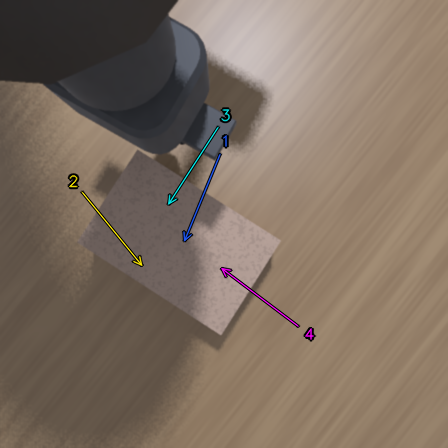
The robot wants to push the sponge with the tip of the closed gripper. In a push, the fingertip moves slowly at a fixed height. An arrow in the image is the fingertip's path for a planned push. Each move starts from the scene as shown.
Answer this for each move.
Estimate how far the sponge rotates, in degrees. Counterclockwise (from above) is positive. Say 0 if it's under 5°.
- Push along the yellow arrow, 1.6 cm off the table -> 26
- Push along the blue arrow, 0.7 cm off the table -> 0
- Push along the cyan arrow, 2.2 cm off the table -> 11
